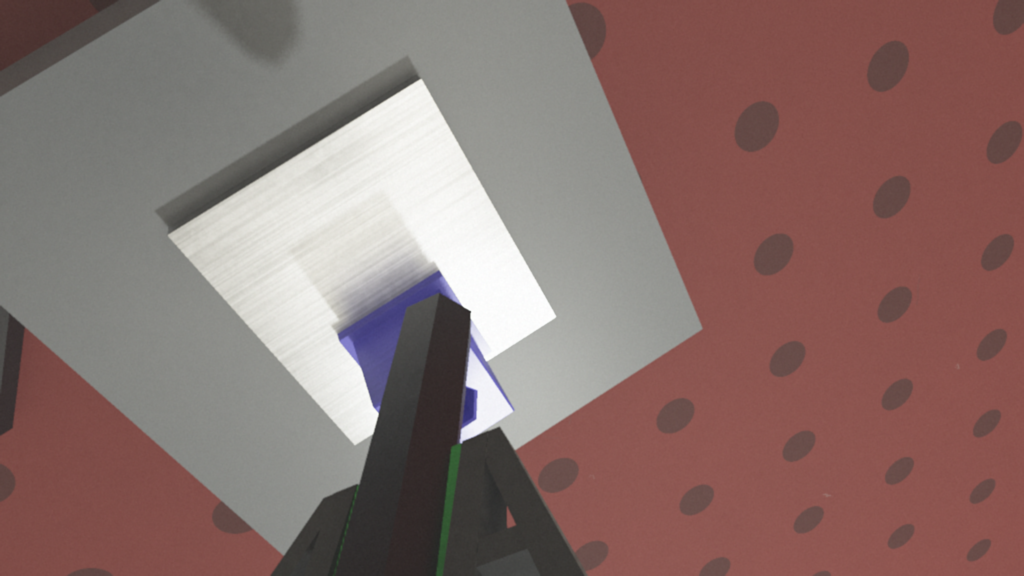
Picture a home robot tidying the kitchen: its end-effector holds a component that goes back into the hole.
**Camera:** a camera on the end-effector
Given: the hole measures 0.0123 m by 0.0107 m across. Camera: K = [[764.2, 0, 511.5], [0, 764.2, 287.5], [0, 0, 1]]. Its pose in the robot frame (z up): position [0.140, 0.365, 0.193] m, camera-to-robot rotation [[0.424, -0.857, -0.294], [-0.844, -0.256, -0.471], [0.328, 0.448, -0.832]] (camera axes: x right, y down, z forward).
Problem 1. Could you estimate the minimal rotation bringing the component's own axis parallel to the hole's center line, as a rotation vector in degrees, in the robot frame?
[18, 8, 0]
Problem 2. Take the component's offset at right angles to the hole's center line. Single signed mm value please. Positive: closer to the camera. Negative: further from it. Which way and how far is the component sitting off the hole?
25.7
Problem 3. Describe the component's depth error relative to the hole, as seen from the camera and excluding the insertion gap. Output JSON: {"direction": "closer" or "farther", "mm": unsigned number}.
{"direction": "closer", "mm": 25.7}
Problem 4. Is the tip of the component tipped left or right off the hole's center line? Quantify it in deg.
18 deg right
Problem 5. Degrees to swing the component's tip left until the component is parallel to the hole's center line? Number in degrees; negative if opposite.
18
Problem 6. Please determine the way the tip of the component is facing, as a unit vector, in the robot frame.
[0.13, -0.31, -0.94]
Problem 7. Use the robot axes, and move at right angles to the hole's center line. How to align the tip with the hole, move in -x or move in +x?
-x
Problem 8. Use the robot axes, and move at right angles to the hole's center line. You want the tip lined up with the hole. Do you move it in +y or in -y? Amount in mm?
14.7 mm -y
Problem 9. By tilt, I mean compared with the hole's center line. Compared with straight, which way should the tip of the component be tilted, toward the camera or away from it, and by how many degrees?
Toward the camera, 7°
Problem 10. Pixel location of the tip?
(439, 324)
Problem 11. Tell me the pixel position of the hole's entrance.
(447, 409)
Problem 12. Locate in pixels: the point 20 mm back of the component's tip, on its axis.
(425, 401)
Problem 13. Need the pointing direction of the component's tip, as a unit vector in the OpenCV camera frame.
[0.01, -0.46, 0.89]
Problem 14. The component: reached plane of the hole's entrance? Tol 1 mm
No
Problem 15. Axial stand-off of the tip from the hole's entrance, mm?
12.2 mm
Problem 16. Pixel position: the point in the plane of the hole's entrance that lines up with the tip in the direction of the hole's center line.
(420, 288)
